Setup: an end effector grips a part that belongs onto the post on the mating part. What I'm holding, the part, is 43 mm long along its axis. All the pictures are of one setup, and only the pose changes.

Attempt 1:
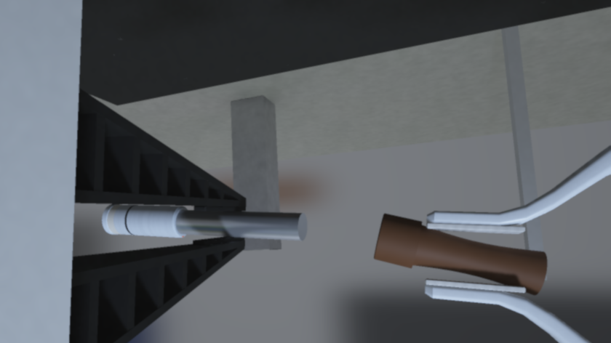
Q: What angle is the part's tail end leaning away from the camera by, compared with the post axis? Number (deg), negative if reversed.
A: 9

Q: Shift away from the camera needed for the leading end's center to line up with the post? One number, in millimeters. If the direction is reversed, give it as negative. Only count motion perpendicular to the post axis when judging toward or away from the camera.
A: 0.2

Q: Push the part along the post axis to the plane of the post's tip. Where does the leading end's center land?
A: (302, 232)

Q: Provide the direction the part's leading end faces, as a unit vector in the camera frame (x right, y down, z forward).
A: [-0.94, -0.21, 0.28]

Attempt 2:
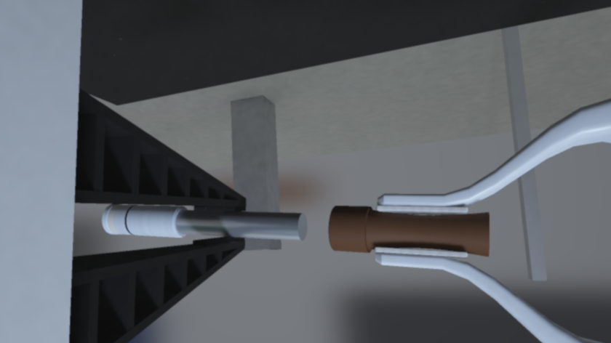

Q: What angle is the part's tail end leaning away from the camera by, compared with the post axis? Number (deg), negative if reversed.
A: 0

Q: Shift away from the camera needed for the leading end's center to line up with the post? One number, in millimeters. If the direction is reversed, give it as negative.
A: 0.0

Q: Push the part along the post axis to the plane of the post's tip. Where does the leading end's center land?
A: (302, 226)

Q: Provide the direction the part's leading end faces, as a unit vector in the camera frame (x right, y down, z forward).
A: [-0.91, -0.01, 0.42]
